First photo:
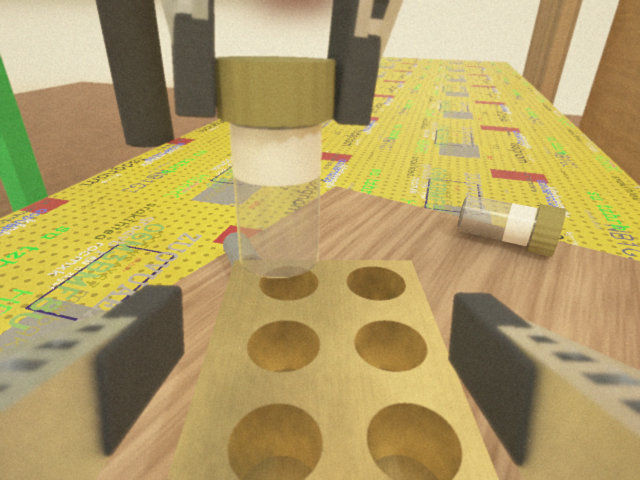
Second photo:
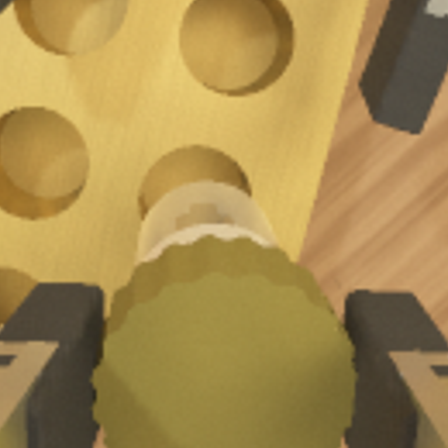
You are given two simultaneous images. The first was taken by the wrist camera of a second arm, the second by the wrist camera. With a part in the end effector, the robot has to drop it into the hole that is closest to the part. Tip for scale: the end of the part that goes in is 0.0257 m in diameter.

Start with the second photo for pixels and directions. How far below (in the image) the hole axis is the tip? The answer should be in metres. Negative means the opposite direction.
0.0011
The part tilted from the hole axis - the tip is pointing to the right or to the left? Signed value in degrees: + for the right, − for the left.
1
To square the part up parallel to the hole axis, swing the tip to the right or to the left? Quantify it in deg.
1° left
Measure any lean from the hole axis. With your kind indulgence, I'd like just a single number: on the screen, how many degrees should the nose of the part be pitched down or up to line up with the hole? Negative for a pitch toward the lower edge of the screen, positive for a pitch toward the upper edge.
-3°
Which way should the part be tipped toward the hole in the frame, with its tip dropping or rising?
dropping
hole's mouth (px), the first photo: (283, 344)
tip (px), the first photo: (279, 259)
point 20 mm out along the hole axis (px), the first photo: (282, 300)
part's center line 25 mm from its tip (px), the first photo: (277, 187)
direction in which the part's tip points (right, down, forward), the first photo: [-0.02, 0.90, 0.44]
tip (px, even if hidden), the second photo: (205, 245)
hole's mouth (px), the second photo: (195, 202)
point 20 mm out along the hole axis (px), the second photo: (200, 221)
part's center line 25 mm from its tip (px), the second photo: (212, 292)
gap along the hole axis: 0.0362 m
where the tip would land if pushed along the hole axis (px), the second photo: (196, 206)
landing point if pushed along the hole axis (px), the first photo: (282, 342)
